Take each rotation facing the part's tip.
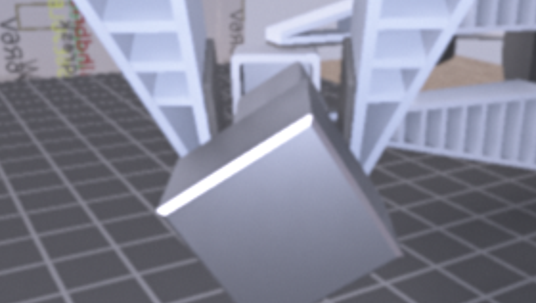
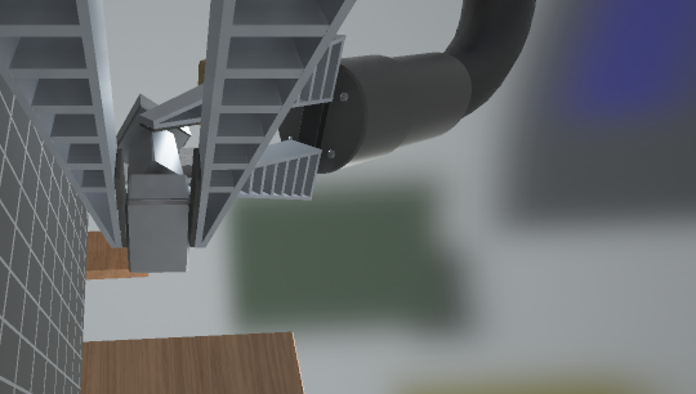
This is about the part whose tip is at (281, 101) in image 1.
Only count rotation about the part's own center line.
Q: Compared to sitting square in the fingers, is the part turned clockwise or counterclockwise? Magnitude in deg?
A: clockwise, 32 degrees
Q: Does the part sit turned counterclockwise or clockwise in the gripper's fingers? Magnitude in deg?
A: clockwise, 32 degrees
